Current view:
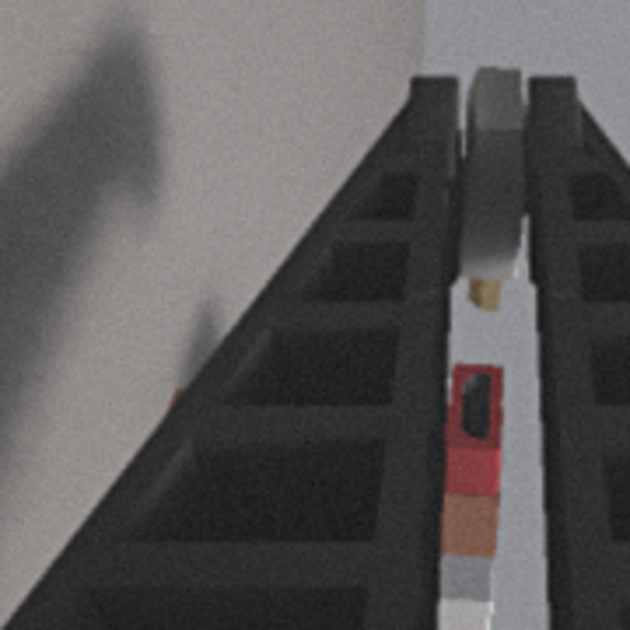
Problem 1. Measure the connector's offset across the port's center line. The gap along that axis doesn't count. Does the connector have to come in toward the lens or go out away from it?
out

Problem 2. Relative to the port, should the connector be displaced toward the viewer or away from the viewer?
Away from the viewer

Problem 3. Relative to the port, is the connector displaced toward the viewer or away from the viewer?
Toward the viewer

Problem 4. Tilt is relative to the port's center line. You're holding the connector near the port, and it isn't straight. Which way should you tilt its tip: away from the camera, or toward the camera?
toward

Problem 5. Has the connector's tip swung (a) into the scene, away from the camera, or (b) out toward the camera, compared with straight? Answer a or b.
a
